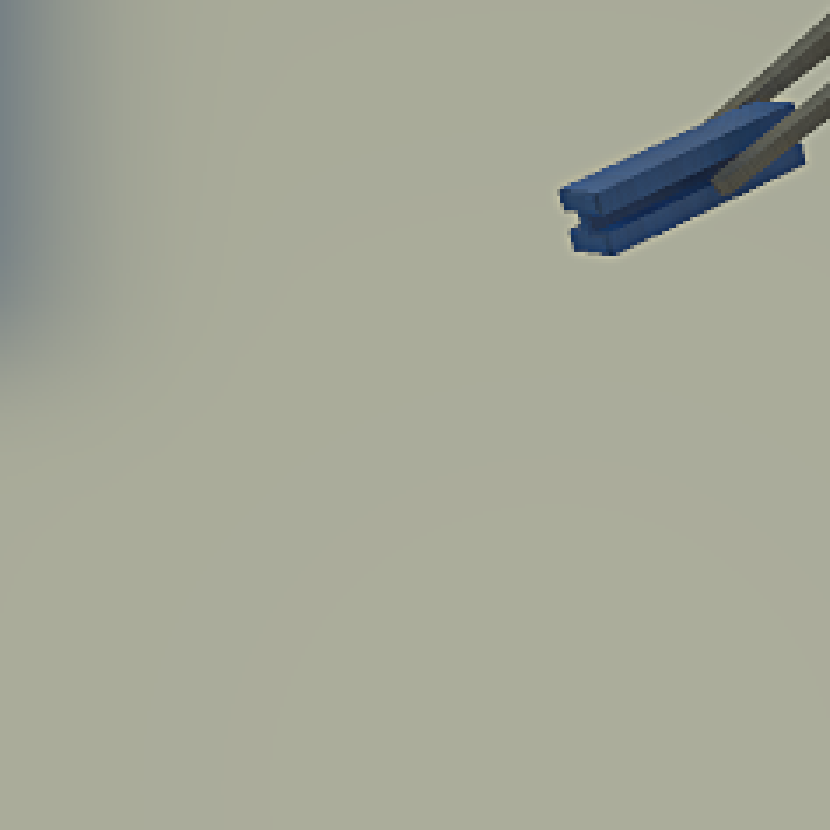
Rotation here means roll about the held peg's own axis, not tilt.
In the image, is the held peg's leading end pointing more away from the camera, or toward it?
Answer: Toward

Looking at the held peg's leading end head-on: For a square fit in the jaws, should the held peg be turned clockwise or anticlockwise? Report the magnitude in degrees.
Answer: Clockwise, 5.8°
